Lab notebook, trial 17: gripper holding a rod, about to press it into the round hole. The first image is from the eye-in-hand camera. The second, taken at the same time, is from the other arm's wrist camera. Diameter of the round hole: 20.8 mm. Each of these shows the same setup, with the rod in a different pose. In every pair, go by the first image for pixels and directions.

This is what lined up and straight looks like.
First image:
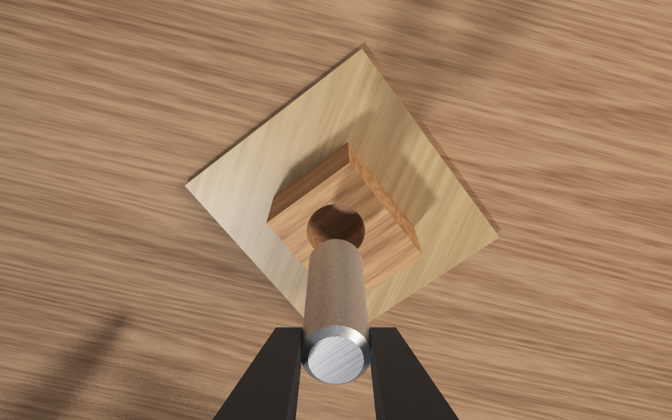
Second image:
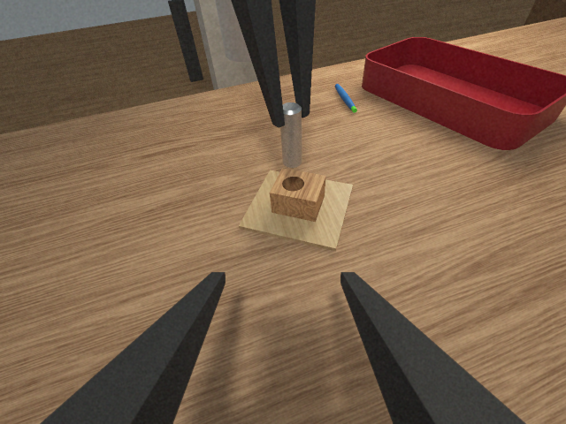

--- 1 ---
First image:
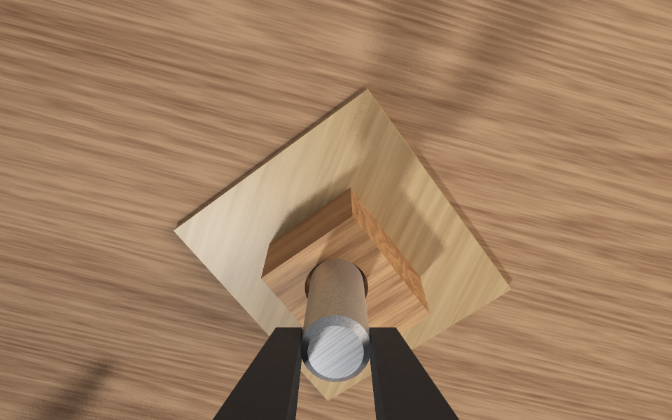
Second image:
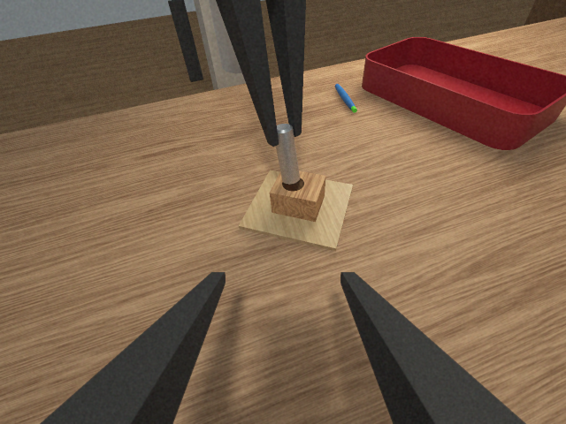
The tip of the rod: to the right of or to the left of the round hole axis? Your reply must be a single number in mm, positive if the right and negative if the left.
0
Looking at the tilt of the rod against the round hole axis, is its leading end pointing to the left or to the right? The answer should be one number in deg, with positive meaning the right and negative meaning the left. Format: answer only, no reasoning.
0
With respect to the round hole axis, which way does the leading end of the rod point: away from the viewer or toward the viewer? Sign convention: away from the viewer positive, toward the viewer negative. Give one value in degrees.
+10
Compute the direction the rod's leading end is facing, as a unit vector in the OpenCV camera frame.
[0.01, -0.18, 0.98]
